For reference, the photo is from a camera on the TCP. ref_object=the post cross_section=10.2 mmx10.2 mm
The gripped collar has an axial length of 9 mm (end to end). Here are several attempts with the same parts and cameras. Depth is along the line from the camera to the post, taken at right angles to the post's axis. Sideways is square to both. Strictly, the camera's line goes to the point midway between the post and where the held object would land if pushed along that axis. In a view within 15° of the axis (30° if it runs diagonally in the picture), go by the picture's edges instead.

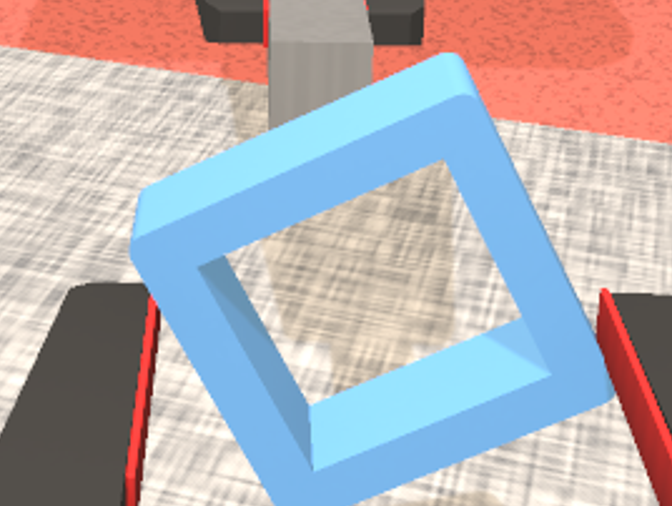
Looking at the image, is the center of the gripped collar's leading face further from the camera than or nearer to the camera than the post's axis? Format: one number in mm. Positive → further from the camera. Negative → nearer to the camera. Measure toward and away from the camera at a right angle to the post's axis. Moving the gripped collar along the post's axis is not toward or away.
5.7
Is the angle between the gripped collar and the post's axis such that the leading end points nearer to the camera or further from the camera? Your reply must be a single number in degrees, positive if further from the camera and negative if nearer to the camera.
1
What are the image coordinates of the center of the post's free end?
(320, 89)
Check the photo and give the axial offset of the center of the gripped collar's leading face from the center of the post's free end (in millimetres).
24.7 mm

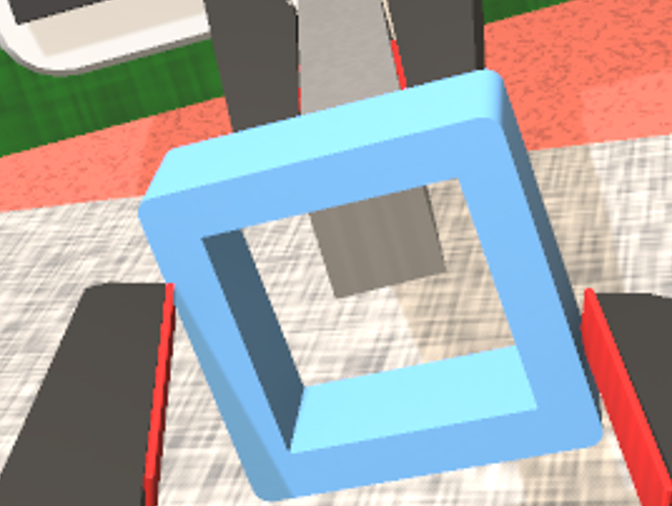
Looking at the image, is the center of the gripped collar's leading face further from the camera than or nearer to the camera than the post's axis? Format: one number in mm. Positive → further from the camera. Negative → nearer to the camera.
0.0
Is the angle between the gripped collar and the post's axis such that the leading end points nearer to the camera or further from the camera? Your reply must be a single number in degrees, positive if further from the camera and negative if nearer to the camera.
-1
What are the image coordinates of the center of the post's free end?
(375, 236)
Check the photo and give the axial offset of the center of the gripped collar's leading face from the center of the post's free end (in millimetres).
4.7 mm

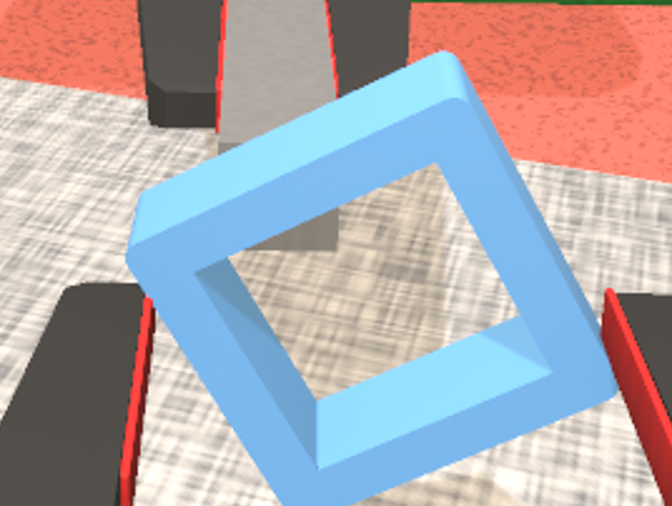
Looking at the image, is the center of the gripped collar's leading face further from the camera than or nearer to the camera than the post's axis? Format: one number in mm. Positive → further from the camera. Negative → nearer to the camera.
6.3
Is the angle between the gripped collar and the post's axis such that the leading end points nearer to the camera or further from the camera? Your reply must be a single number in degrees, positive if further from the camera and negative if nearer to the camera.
0
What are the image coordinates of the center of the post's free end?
(278, 197)
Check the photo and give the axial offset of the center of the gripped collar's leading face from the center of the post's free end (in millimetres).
0.7 mm

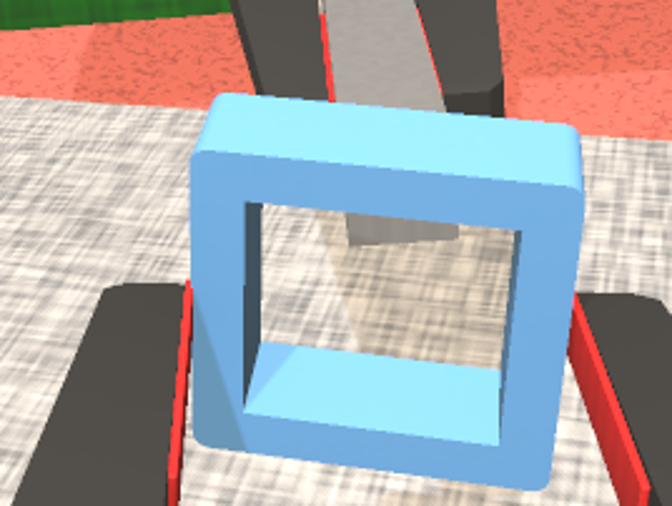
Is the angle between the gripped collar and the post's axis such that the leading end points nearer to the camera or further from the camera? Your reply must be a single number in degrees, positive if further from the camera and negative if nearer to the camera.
-3
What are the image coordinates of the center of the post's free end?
(400, 194)
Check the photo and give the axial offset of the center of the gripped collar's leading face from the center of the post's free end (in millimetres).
10.9 mm

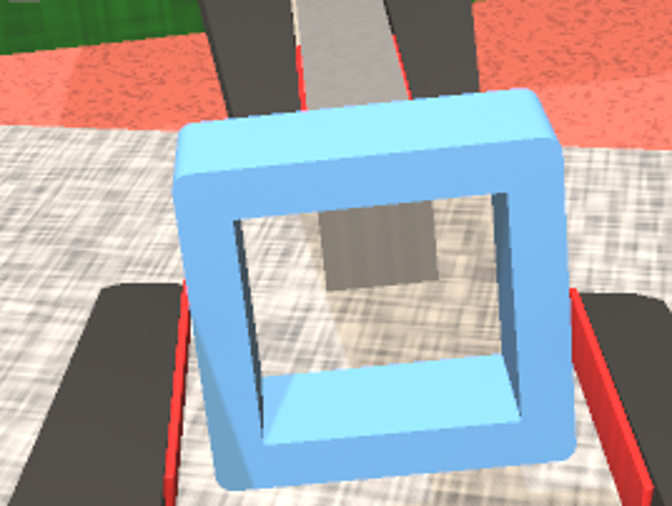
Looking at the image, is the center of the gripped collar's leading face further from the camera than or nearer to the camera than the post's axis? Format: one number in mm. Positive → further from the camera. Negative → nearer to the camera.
-1.6
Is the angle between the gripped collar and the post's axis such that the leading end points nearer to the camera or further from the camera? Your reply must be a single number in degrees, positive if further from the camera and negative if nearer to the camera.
0
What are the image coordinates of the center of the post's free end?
(377, 237)
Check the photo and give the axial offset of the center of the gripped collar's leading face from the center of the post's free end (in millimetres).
6.4 mm

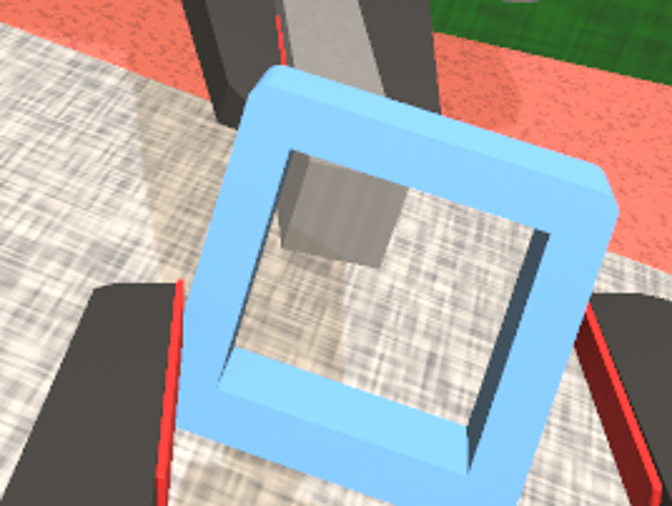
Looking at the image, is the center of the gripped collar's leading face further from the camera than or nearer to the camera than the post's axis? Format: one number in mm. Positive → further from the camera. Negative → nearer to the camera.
-4.8
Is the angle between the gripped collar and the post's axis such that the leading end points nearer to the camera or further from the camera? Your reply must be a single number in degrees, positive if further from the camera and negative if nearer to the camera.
17
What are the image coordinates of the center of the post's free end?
(345, 216)
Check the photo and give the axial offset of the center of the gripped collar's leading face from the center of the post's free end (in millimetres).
17.8 mm

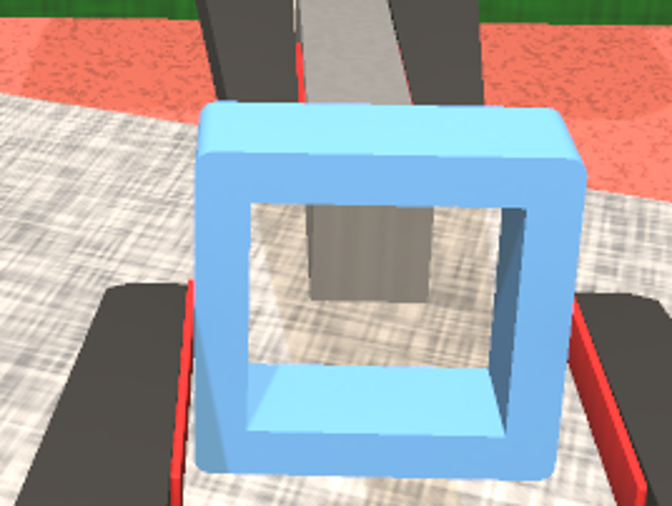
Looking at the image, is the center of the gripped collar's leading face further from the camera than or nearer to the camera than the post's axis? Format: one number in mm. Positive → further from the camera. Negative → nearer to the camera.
0.0
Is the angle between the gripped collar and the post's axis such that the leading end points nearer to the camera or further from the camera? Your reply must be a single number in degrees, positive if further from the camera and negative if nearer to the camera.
0
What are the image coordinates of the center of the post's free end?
(371, 250)
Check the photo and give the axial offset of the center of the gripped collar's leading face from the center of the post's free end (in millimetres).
1.7 mm

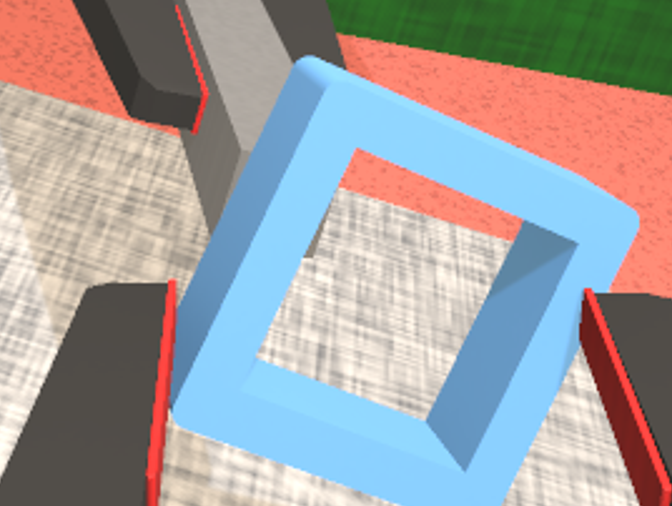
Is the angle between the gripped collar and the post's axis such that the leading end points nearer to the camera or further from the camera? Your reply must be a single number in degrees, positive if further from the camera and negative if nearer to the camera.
11
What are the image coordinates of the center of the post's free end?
(278, 205)
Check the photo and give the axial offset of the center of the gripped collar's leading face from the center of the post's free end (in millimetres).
14.4 mm
